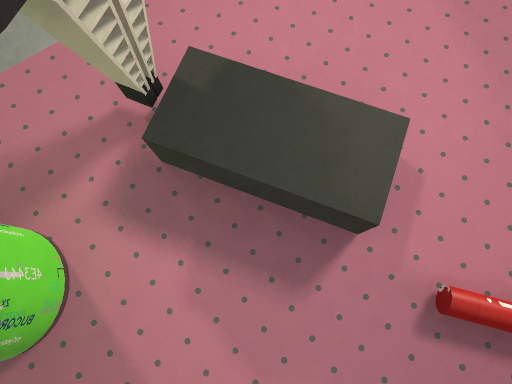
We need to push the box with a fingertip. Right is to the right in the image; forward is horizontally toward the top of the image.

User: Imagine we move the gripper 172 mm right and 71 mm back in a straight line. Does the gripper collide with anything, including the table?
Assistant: Yes.
